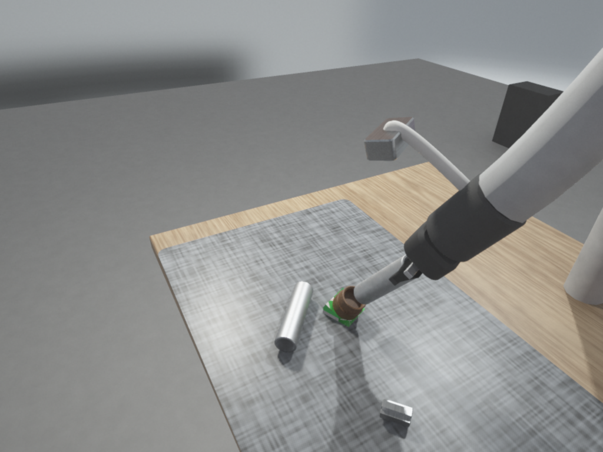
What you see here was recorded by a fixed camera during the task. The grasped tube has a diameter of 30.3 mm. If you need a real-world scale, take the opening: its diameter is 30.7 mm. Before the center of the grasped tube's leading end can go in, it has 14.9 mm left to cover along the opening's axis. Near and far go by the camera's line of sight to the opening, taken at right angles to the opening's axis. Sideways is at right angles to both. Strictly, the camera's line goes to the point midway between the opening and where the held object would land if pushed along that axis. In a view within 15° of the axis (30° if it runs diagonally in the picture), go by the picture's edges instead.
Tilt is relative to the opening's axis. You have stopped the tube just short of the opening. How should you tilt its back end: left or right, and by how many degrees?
Left, 8.9°

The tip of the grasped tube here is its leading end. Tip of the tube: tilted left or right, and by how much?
Left by 8.9°

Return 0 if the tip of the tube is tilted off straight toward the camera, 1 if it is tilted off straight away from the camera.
1
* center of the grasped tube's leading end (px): (363, 294)
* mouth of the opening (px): (354, 297)
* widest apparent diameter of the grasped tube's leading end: 22 px
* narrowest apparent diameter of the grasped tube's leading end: 17 px
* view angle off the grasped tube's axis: 37.9 deg
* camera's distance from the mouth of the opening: 59.3 cm
